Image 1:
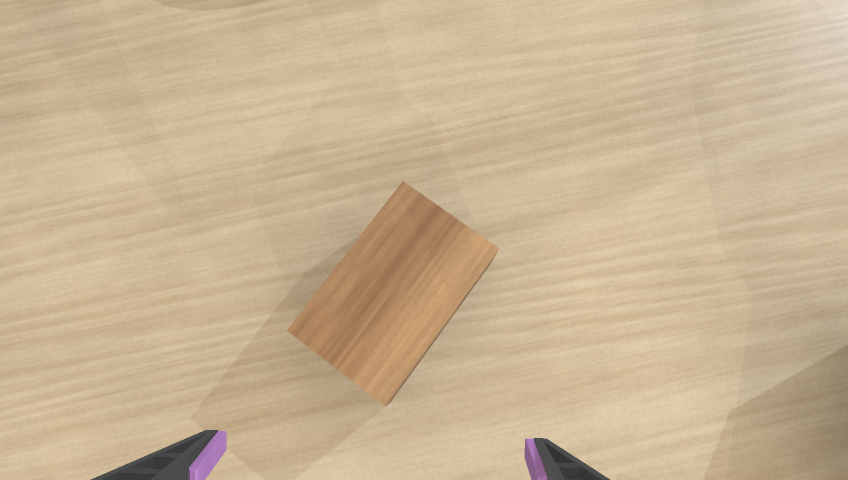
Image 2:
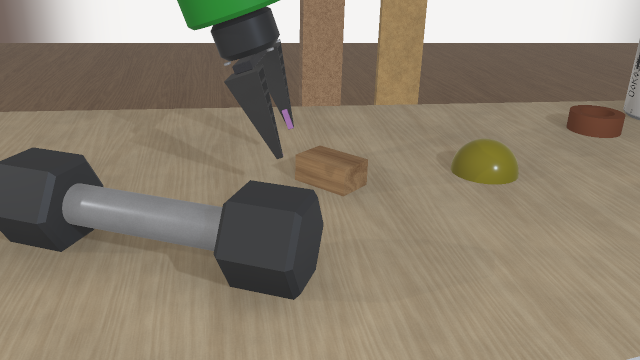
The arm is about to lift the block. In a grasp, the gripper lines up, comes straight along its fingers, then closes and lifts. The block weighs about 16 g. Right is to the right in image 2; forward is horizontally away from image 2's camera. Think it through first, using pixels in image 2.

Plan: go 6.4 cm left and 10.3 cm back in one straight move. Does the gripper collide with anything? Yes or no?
Path of the gripper's tip: (286, 141) to (166, 196)
Height above the table: 3.0 cm to 3.0 cm
After 9.3 cm, a finger hits the dumbbell at (180, 205).
Answer: Yes
